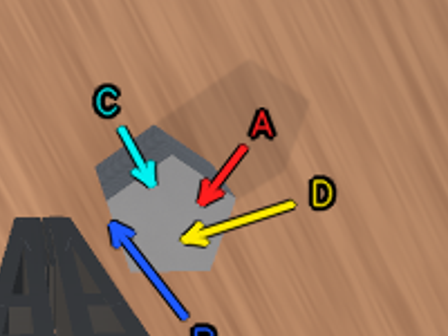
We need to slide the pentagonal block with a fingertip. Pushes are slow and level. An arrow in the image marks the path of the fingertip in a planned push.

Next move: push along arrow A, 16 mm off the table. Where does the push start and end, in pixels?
From [243, 148] to [202, 201]

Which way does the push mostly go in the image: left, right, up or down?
down

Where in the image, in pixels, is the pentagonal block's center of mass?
[161, 200]

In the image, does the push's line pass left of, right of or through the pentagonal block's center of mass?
Right of it

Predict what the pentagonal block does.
It slides, and turns clockwise by about 25° (seen from above).
